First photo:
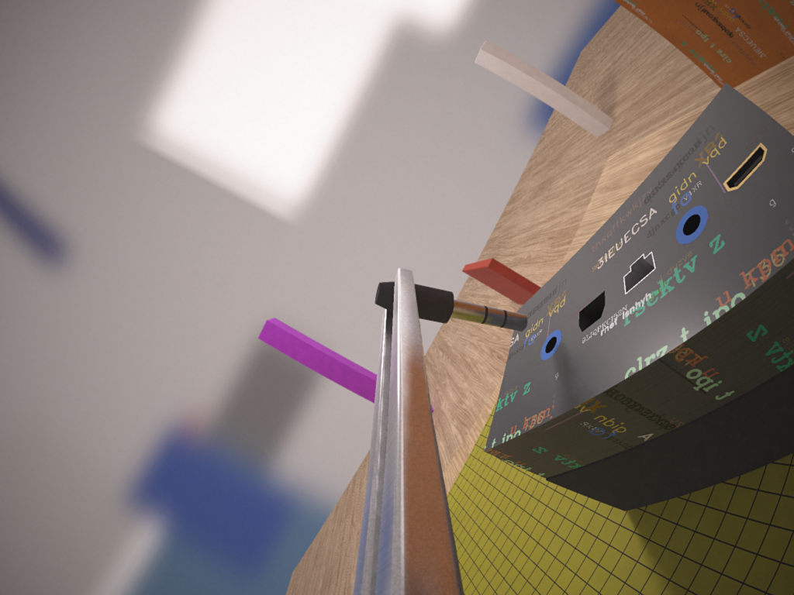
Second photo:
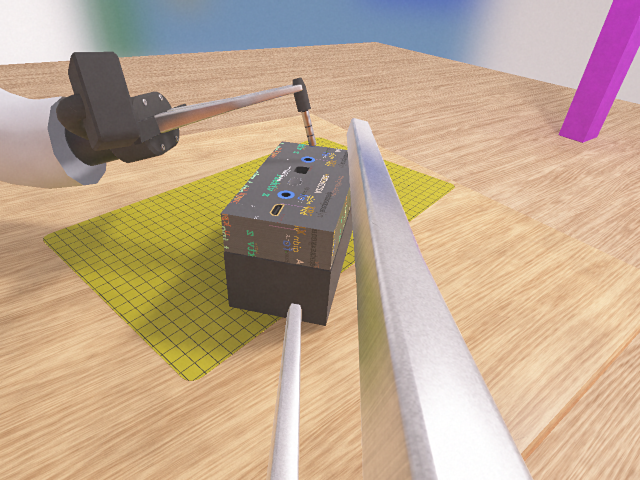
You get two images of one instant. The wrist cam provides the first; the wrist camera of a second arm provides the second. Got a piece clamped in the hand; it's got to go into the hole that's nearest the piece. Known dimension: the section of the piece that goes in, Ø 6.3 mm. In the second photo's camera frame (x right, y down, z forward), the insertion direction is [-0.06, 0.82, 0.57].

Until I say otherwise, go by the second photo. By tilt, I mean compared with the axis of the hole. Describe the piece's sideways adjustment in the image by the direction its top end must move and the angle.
Right, 16°
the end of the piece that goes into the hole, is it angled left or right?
right
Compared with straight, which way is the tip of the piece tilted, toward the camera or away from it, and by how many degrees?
Toward the camera, 9°
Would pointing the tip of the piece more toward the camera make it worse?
Yes
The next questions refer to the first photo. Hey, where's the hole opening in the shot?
(551, 344)
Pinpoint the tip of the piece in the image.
(524, 323)
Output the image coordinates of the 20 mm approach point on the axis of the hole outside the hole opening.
(506, 319)
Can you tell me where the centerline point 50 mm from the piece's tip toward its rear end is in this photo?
(390, 295)
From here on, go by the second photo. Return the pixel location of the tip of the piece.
(313, 146)
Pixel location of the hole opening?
(308, 159)
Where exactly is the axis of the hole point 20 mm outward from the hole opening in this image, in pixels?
(308, 136)
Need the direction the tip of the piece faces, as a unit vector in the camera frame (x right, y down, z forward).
[0.23, 0.88, 0.42]
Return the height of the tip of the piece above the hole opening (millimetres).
12.1 mm
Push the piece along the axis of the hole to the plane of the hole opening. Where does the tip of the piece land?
(312, 159)
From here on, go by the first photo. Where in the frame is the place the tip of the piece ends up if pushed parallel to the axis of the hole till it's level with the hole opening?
(550, 338)
